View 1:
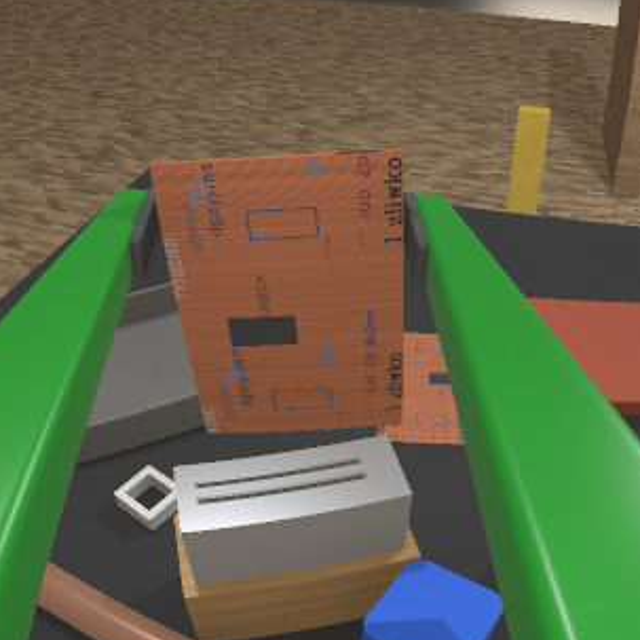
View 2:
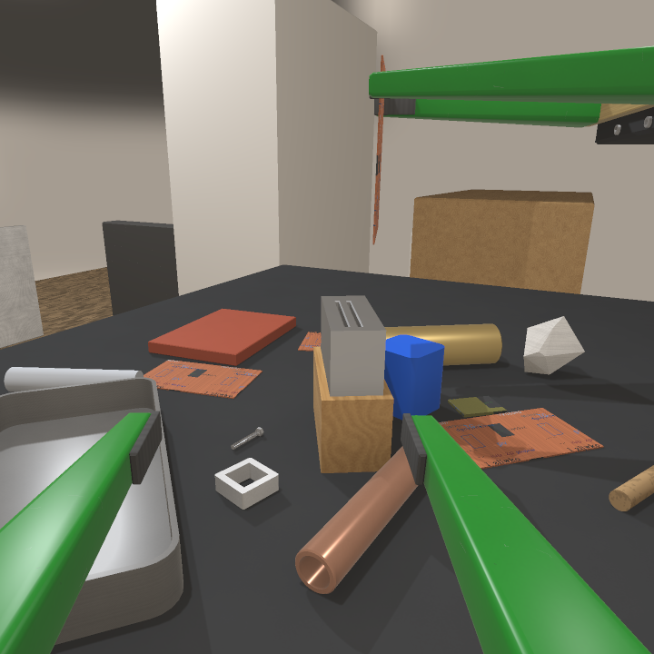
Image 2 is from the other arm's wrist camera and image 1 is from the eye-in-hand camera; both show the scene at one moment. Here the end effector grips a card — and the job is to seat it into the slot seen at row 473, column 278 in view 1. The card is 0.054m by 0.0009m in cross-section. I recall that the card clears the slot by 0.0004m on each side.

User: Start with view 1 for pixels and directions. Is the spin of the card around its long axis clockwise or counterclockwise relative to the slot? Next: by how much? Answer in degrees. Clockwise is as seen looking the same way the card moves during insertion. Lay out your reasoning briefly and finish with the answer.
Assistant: Across its bottom, its midline runs from (213, 432) to (397, 423)
Matched to the slot, that would run from (213, 446) to (393, 410)
So it's rolled about 12° clockwise
Answer: clockwise, 12°

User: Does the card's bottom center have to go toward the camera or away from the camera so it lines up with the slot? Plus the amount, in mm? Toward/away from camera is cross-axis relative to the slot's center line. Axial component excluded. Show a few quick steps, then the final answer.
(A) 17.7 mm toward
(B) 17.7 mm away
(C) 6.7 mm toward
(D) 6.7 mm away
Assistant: View 1: bottom at (304, 430), slot at (278, 473)
View 2: bottom at (375, 235), slot at (341, 312)
Let g be the gap along the axis, d the offset away from view 1's camera, and s the offset to the right in view 1
s ≈ 8.7 mm
In view 1 it looks 12.0 mm out along the axis: 0.61 g + 0.79 d - 0.02 s = 12.0
In view 2 it looks 43.3 mm out along the axis: 0.96 g + 0.01 d + 0.26 s = 43.3
Solving: g = 42.9 mm, d = -17.7 mm
Answer: B

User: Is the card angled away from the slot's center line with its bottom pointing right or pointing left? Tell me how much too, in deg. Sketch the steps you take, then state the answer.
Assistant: Bottom at (304, 430)
50 mm back along its center line: (288, 292)
If it were straight, that would be at (300, 290)
The difference has a component of 12.2 px left
At about 4.27 px/mm, that's 12.2 / 4.27 = 2.9 mm
Its top leans asin(2.9 / 50) = 3° that way, so its bottom points right
Answer: right, 3°
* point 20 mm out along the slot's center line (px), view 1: (275, 436)
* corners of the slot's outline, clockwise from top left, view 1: (198, 482), (355, 458), (356, 462), (198, 486)
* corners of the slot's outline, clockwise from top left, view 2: (335, 301), (338, 301), (348, 326), (345, 326)
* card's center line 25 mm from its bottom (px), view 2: (377, 189)
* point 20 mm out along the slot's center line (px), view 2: (342, 278)
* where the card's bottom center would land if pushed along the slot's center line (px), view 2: (372, 309)
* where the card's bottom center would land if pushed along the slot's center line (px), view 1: (307, 514)

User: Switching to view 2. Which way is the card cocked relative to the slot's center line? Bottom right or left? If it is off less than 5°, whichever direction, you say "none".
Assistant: none

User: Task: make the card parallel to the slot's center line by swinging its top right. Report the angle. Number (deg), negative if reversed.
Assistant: 0

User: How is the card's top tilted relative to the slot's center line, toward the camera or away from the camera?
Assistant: toward

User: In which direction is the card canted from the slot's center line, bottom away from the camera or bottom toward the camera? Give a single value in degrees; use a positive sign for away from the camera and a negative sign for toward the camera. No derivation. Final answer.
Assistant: 3
